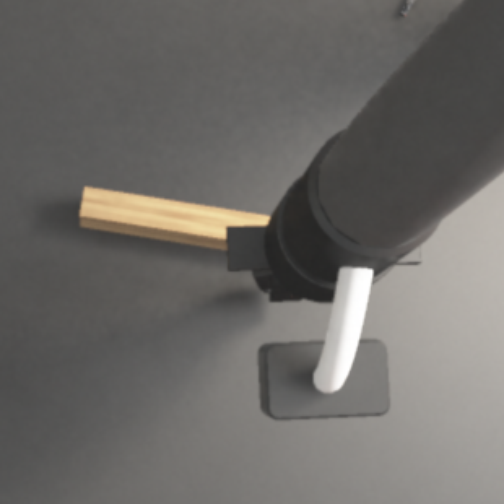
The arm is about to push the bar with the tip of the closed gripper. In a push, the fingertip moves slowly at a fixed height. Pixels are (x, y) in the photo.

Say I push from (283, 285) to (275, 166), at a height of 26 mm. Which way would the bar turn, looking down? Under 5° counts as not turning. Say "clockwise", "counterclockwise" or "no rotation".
counterclockwise
